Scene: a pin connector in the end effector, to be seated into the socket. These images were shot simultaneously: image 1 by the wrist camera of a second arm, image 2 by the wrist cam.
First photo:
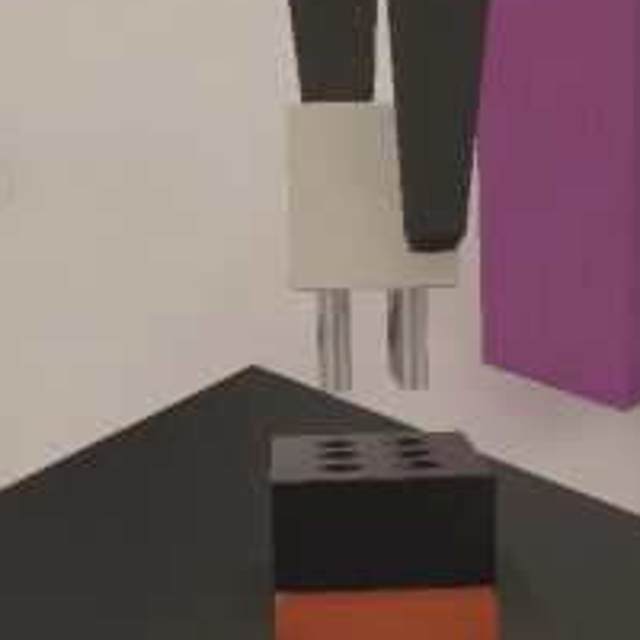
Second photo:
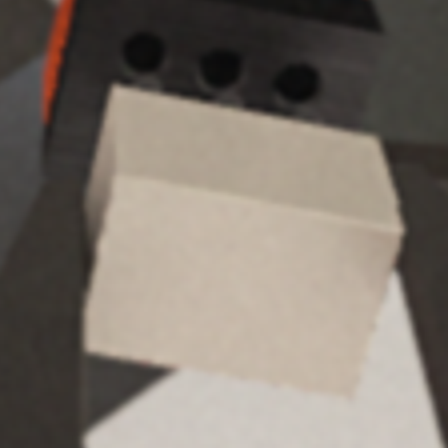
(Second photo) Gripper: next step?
It's lined up and straight, so push it straight in.

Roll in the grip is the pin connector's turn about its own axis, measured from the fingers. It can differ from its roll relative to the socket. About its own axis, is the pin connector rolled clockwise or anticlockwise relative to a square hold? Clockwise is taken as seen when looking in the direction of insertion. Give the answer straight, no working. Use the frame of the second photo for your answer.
clockwise
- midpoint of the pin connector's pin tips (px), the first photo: [370, 380]
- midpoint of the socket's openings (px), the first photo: [374, 454]
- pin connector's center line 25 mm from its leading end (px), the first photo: [365, 148]
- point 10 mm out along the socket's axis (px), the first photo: [372, 363]
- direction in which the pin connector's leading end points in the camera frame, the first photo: [0.03, 0.99, 0.14]
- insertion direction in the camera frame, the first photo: [0.03, 0.99, 0.15]
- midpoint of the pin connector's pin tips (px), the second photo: [217, 143]
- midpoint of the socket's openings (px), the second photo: [212, 107]
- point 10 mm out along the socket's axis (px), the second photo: [219, 149]
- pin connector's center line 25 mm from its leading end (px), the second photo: [234, 266]
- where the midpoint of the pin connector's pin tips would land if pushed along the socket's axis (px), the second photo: [211, 109]
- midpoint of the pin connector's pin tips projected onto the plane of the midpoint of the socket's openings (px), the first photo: [372, 454]

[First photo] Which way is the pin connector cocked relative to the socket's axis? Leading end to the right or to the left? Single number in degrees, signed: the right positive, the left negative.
0
